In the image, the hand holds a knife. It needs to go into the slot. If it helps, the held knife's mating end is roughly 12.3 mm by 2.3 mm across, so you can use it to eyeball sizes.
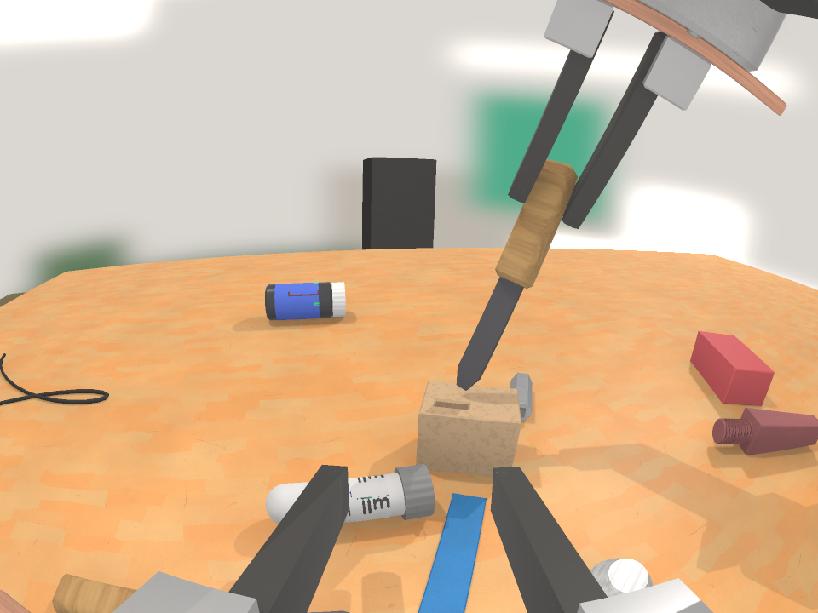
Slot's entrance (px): (451, 404)
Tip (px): (461, 387)
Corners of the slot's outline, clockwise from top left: (436, 399), (468, 402), (468, 408), (434, 405)
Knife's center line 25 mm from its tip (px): (484, 340)
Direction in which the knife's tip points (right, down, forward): [-0.40, 0.91, 0.13]
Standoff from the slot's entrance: 4.9 mm
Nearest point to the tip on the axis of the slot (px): (452, 395)
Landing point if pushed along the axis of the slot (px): (460, 396)
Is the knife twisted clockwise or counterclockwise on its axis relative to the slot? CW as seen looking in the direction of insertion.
Clockwise
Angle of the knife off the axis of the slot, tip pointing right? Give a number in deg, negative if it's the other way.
-20
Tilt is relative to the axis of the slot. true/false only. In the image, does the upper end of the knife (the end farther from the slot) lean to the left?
false
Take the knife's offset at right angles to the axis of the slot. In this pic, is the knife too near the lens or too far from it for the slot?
Too far
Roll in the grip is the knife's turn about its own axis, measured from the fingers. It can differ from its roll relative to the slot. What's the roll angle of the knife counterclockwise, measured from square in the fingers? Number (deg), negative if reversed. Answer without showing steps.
-31
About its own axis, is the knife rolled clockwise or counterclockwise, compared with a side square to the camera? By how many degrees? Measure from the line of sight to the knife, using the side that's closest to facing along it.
24 deg clockwise
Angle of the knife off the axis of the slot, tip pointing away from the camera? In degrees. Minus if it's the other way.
-14
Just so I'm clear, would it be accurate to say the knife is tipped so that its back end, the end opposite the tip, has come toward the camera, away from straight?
No
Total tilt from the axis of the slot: 24 deg
